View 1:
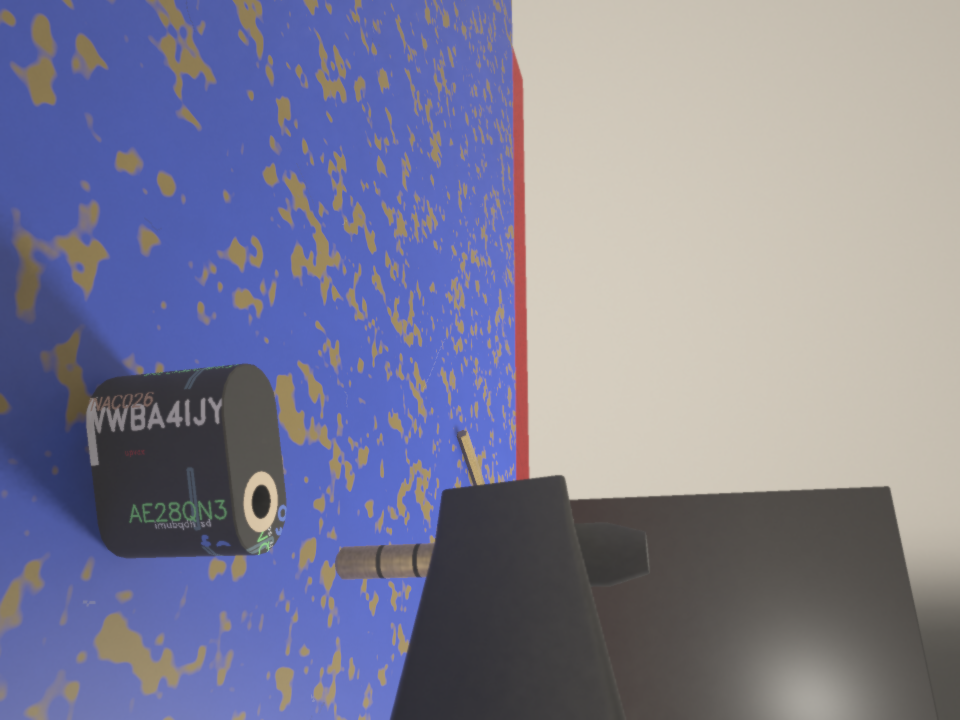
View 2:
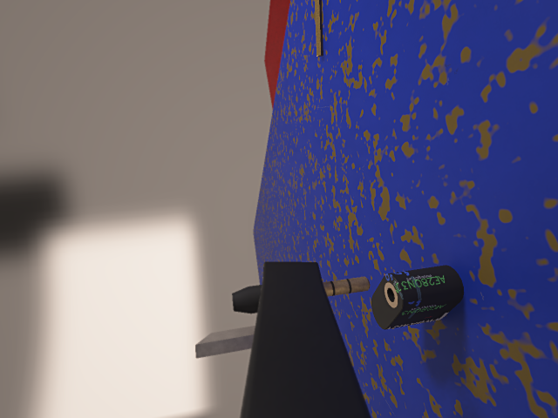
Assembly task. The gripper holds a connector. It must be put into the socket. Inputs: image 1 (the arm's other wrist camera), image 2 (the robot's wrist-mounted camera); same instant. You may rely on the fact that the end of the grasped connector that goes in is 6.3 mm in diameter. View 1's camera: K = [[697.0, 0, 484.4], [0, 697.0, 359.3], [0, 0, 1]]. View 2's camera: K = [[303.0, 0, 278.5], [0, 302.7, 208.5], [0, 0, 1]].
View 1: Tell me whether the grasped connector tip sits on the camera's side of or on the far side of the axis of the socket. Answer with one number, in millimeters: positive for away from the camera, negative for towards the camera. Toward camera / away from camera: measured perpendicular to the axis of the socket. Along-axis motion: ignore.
+4.9

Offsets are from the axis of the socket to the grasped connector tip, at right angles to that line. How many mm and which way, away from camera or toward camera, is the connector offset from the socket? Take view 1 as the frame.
4.9 mm away from the camera.
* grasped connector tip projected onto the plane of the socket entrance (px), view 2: [399, 278]
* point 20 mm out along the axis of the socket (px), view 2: [352, 301]
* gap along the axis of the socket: 15.4 mm
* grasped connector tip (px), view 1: [340, 563]
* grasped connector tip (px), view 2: [367, 283]
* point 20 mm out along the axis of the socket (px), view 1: [350, 497]

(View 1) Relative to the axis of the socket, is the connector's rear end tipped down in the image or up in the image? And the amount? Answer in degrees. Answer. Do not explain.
up, 1 degree
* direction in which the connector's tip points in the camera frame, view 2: [0.98, -0.10, 0.14]
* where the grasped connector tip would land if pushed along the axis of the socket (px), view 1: [272, 564]
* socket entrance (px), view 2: [390, 295]

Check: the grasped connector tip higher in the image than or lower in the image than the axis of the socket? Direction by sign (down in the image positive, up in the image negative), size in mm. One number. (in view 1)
+12.6

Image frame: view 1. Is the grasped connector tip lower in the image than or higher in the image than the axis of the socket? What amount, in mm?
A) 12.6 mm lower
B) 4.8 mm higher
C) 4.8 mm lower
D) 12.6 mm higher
A

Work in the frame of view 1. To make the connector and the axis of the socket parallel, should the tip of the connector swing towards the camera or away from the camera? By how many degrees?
away, 1 degree
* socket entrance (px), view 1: [261, 501]
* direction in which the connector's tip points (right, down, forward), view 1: [-0.97, 0.10, 0.23]
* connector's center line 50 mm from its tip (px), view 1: [589, 554]

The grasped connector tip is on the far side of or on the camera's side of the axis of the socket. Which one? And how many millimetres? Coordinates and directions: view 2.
camera's side, 11.7 mm

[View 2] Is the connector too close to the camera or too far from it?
Too close
